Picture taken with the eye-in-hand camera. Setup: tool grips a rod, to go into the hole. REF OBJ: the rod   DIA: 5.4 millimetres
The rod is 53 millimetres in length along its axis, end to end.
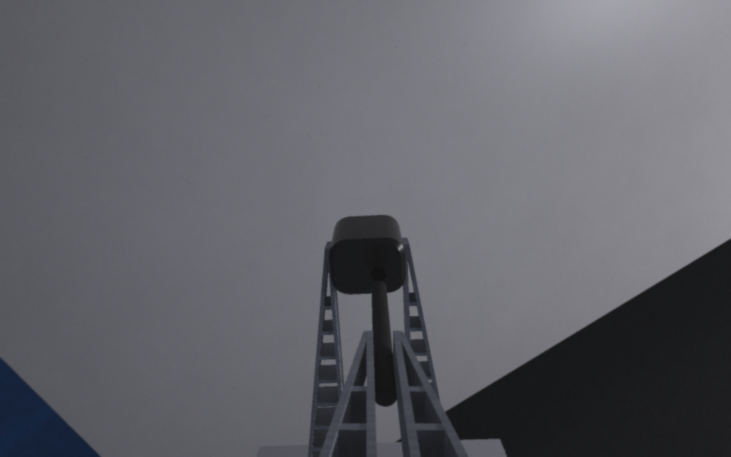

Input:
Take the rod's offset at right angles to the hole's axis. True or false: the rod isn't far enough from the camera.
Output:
False
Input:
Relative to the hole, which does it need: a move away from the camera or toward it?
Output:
toward
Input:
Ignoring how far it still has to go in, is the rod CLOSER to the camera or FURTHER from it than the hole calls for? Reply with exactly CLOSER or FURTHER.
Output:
FURTHER
